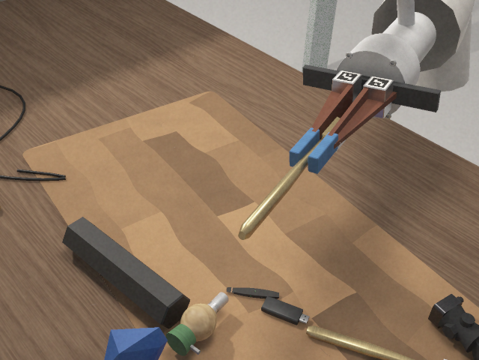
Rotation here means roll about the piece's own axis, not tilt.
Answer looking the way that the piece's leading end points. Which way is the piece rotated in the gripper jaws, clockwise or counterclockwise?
Counterclockwise

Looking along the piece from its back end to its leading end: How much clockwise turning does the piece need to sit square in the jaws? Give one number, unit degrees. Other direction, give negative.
18.4

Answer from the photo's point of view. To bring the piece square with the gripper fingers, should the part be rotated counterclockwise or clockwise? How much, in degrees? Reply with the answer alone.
18.4° counterclockwise
